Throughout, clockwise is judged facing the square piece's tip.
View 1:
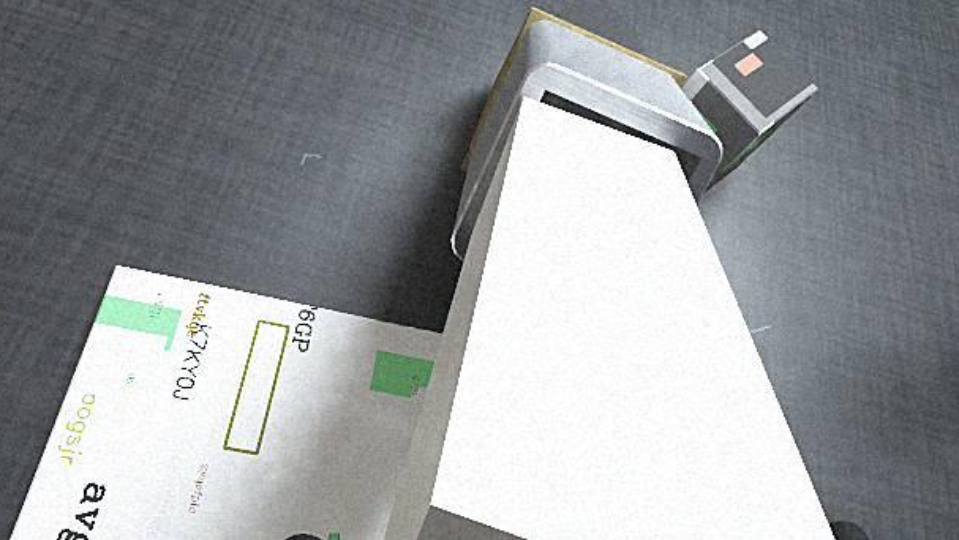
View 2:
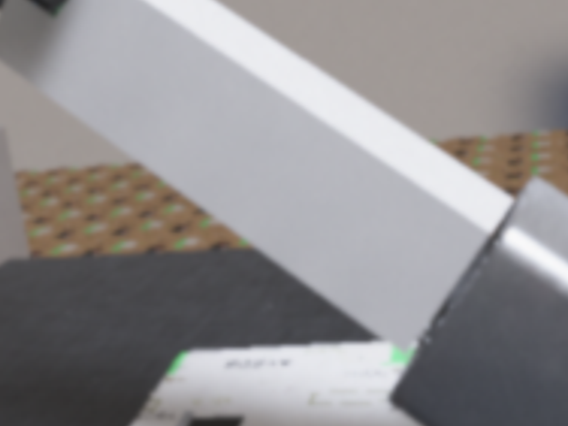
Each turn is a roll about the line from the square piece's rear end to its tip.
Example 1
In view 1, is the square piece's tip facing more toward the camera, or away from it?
away
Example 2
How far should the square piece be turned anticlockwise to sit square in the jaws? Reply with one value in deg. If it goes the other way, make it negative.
-23.4
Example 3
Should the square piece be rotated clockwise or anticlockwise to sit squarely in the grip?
clockwise
